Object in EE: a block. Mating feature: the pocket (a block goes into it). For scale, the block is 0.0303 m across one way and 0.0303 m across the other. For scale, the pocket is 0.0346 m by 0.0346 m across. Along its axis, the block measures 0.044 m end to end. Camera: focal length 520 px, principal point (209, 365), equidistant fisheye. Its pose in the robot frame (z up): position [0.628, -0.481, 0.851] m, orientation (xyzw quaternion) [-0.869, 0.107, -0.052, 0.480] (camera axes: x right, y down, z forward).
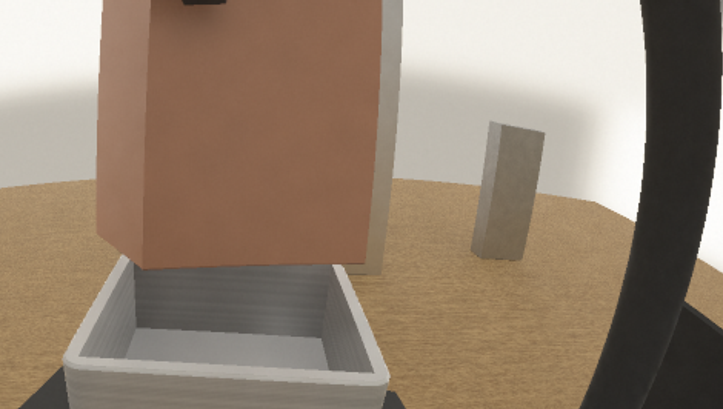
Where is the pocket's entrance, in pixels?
(230, 299)
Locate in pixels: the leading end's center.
(217, 245)
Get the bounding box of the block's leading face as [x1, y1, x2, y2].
[96, 231, 364, 270]
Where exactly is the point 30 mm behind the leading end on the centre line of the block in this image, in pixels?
(226, 41)
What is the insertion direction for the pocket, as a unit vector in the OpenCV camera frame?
[-0.03, 0.84, 0.54]
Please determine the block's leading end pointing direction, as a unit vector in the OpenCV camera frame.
[-0.04, 0.93, 0.38]
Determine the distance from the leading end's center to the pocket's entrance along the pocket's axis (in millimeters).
6.3 mm
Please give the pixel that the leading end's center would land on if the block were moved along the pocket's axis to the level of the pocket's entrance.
(215, 285)
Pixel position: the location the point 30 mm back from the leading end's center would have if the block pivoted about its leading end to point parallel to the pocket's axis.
(224, 36)
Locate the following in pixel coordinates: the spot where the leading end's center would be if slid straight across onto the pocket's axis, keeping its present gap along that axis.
(232, 258)
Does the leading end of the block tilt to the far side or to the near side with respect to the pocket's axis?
near side
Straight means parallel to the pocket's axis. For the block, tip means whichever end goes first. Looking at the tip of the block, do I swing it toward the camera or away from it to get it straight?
Away
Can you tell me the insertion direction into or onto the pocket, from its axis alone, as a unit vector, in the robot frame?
[-0.04, 0.01, -1.00]
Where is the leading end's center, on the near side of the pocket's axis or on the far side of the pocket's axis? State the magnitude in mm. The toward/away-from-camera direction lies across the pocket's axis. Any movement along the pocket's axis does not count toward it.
far side, 5.0 mm
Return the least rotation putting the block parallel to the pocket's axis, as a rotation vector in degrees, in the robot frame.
[10, -3, 0]
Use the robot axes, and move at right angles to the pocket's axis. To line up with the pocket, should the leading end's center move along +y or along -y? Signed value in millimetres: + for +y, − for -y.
-5.4
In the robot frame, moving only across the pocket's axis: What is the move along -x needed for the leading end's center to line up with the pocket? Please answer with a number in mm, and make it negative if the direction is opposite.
-0.7
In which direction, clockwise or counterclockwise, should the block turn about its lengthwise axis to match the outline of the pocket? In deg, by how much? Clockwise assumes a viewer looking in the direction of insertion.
clockwise, 24.7°
